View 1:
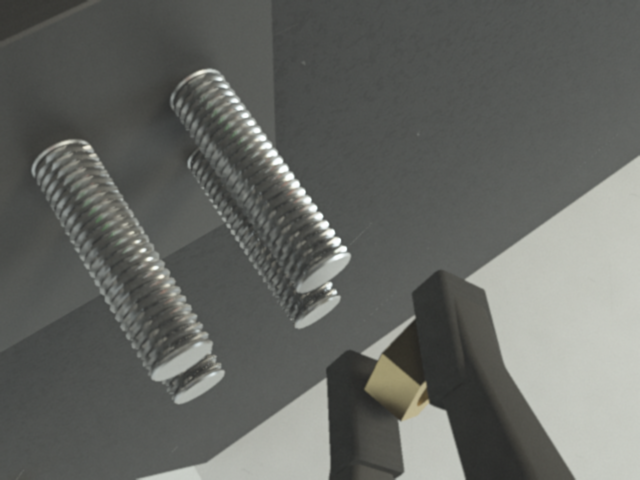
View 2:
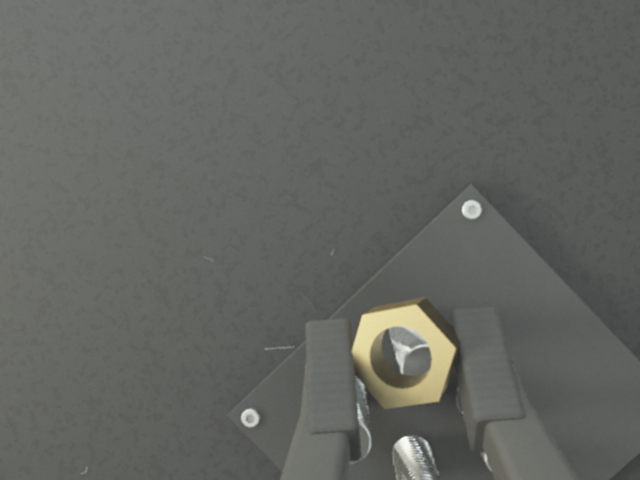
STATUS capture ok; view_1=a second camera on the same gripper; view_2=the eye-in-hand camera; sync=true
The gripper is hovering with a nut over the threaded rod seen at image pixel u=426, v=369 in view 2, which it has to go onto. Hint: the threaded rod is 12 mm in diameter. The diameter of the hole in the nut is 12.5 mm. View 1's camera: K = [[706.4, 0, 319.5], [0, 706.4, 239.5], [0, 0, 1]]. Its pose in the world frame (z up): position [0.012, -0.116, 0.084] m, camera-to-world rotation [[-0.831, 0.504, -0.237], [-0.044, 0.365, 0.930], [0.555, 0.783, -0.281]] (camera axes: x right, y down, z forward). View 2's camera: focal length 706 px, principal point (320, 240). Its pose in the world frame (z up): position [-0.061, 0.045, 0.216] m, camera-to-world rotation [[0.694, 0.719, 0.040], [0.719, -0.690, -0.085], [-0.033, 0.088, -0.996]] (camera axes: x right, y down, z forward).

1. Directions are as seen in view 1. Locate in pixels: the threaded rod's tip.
(318, 313)

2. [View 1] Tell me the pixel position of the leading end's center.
(399, 351)

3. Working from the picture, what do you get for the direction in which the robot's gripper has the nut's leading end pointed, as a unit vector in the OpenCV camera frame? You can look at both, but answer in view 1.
[-0.71, -0.57, 0.41]

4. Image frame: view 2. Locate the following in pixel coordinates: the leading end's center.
(410, 346)

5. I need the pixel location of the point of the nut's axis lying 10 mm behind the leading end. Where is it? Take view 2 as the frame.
(400, 357)

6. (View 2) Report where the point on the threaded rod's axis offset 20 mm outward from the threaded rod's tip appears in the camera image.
(437, 395)

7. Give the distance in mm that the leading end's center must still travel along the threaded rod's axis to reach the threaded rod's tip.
16 mm

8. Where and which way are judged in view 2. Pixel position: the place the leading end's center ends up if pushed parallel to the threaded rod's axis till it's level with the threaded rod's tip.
(404, 330)

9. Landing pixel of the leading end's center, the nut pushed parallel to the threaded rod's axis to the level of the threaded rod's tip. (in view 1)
(357, 291)

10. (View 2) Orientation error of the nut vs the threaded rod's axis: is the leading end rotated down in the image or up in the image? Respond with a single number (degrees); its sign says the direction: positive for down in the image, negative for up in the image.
0

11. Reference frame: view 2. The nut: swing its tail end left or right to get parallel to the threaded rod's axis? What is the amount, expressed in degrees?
Right, 17 deg

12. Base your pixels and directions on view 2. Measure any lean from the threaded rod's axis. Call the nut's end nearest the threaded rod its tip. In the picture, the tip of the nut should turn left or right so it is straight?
left

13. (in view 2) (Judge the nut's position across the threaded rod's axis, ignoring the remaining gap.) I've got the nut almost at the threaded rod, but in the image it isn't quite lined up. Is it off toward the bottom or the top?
top

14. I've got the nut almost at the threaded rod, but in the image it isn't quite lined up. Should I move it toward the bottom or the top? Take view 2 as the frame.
bottom

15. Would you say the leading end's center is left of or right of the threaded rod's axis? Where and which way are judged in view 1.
Right

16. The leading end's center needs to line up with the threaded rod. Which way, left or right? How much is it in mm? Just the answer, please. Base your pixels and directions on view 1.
Left, 9 mm
